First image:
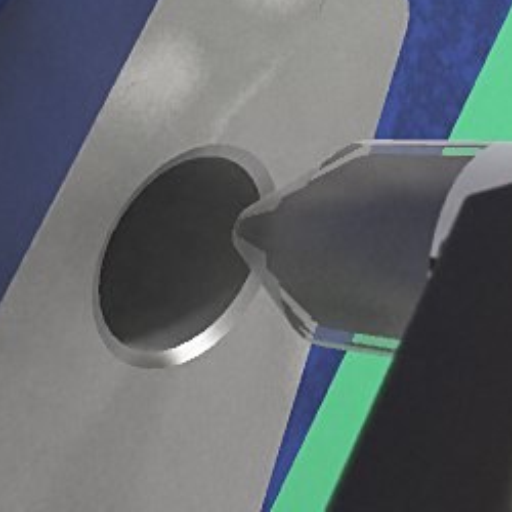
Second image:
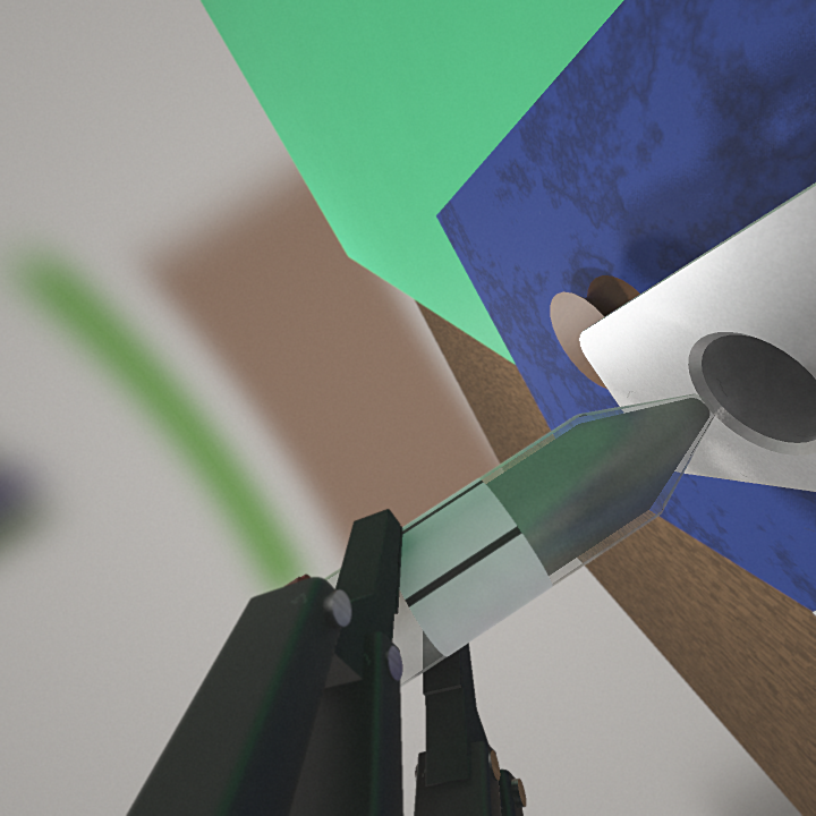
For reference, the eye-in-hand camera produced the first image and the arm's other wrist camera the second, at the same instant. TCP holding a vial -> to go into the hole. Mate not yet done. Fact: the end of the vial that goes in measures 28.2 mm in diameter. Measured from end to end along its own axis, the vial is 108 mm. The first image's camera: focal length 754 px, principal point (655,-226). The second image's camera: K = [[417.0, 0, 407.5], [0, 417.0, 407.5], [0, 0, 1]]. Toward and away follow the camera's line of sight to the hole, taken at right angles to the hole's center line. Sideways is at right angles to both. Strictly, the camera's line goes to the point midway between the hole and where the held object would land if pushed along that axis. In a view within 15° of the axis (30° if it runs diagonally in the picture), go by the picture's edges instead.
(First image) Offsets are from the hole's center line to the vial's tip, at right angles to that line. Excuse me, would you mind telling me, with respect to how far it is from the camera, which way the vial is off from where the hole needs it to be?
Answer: Too far from the camera
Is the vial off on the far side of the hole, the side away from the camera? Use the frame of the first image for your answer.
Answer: Yes
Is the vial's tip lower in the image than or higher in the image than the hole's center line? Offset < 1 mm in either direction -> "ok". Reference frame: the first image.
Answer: Higher
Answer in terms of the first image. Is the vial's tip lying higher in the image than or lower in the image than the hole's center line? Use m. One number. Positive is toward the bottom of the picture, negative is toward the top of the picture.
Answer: -0.004
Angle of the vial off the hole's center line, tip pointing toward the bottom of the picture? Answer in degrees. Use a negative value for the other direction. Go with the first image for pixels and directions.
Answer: -1
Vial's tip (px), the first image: (251,227)
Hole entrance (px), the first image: (196,249)
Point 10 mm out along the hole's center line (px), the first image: (234,251)
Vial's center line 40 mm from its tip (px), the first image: (425,242)
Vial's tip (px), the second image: (701,406)
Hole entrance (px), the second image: (751,394)
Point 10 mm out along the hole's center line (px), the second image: (714,417)
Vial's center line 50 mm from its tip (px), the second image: (525,521)
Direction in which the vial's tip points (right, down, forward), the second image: [0.84, -0.54, 0.04]
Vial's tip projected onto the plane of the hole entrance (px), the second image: (731,386)
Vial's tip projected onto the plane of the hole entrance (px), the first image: (218,226)
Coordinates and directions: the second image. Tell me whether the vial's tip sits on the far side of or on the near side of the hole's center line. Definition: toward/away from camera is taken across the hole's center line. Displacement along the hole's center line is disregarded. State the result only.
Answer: Far side
